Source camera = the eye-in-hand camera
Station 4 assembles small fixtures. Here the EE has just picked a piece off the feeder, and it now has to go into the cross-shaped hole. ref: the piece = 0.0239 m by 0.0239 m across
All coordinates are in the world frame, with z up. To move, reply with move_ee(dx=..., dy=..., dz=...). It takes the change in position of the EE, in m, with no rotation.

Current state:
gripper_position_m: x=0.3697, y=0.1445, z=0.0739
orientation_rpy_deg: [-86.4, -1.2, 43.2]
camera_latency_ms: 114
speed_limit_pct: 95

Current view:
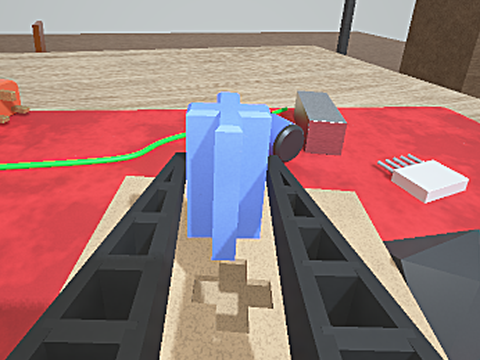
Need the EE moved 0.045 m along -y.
move_ee(dx=0.0000, dy=-0.0450, dz=0.0000)
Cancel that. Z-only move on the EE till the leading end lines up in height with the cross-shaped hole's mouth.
move_ee(dx=0.0000, dy=0.0000, dz=-0.0200)
